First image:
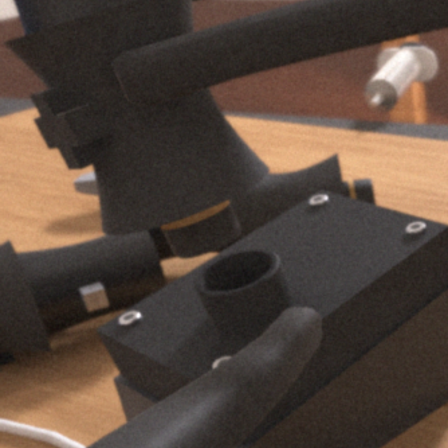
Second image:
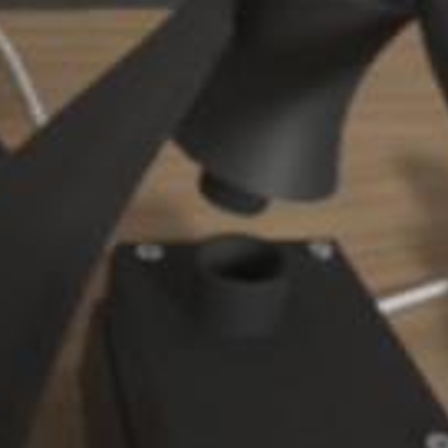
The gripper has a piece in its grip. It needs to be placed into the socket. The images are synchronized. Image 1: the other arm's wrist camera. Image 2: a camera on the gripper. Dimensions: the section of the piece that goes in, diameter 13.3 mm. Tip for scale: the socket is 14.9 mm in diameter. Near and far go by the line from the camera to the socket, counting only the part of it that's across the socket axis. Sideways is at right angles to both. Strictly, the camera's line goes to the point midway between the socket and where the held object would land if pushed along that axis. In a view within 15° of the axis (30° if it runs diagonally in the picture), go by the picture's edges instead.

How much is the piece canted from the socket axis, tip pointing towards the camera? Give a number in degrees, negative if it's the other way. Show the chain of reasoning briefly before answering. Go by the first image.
If it were straight, the piece would be seen about 65° from end-on
It's seen about 76° from end-on
Its rear end leans 76 - 65 = 11° further from the camera, so its tip points nearer to the camera
Final answer: 11
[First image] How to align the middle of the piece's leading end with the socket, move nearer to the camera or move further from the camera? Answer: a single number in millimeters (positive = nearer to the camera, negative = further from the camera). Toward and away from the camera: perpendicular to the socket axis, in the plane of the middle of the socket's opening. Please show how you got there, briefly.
The first image: tip at (209, 244), socket at (236, 270)
The second image: tip at (231, 195), socket at (242, 257)
Let g be the gap along the axis, d the offset away from the first image's camera, and s the offset to the right in the first image
s ≈ -2.8 mm
In the first image it looks 6.5 mm out along the axis: 0.89 g + 0.46 d = 6.5
In the second image it looks -4.1 mm across the axis (right is positive): 1.0 d - 0.07 s = -4.1
Solving: g = 9.5 mm, d = -4.3 mm
Final answer: -4.3
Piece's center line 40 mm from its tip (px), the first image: (111, 37)
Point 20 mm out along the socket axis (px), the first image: (200, 183)
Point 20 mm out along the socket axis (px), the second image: (264, 154)
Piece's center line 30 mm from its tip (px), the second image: (299, 45)
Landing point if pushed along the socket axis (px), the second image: (221, 244)
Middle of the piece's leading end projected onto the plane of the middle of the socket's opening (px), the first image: (227, 284)
